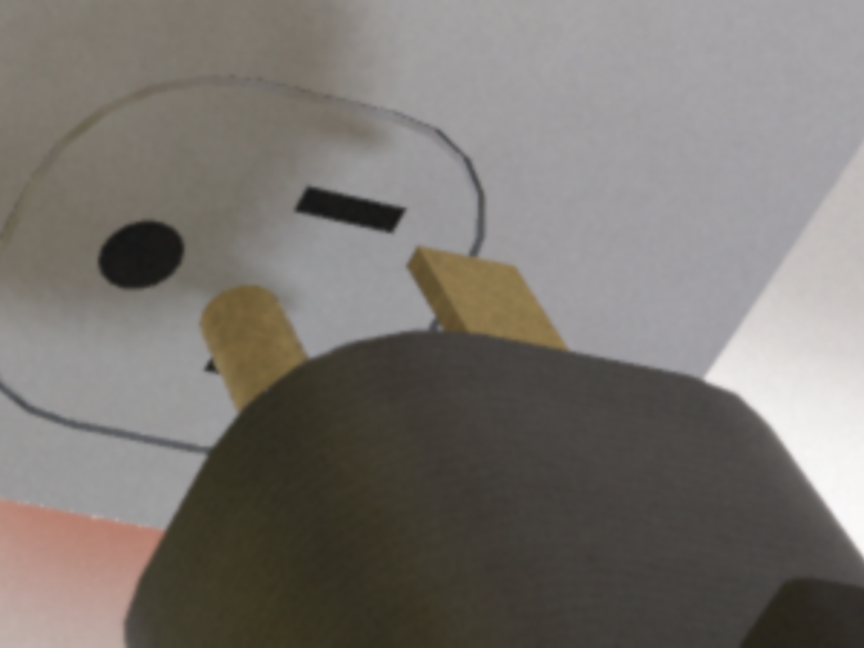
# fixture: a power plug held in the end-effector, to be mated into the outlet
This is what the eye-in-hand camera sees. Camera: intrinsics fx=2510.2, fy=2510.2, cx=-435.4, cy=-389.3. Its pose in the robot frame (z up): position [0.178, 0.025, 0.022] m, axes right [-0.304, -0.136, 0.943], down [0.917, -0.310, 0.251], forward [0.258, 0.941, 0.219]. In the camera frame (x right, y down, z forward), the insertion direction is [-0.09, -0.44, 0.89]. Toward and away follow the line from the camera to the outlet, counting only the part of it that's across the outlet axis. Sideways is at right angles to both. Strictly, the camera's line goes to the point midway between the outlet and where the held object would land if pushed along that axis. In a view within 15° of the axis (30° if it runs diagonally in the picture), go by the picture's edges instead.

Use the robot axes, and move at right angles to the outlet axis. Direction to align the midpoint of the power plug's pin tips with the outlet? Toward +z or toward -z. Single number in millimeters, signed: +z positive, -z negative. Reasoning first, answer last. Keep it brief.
Move to the right ≈ -3.8 mm, along [-0.71, -0.10, 0.70]
Move away from the viewer ≈ 0.7 mm, along [0.69, 0.10, 0.72]
z: -3.8 × 0.7 + 0.7 × 0.72 = -2.2 mm
=> -2.2
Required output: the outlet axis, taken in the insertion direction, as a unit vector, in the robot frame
[-0.14, 0.99, 0.00]
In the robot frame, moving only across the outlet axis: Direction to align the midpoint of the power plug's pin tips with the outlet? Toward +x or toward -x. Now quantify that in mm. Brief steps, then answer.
Move to the right ≈ -3.8 mm, along [-0.71, -0.10, 0.70]
Move away from the viewer ≈ 0.7 mm, along [0.69, 0.10, 0.72]
x: -3.8 × -0.71 + 0.7 × 0.69 = 3.2 mm
=> +x, 3.2 mm
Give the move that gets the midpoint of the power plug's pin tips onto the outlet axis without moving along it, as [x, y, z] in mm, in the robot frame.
[3.2, 0.5, -2.1]
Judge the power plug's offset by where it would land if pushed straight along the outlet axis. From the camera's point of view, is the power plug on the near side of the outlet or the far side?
The near side.
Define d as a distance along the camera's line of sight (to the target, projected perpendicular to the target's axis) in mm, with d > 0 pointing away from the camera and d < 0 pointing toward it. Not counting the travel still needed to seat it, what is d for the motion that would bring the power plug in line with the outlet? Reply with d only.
0.7
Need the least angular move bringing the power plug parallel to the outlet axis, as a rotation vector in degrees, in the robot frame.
[0, 0, 0]
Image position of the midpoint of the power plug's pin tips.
(329, 330)
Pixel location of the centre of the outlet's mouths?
(228, 274)
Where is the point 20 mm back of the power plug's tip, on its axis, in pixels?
(476, 609)
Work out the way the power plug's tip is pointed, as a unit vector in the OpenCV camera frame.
[-0.09, -0.44, 0.89]
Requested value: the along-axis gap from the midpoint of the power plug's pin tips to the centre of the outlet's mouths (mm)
7.7 mm
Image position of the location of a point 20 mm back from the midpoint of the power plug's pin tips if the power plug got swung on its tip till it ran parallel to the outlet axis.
(475, 609)
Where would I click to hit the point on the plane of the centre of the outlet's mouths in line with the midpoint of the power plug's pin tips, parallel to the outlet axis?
(282, 240)
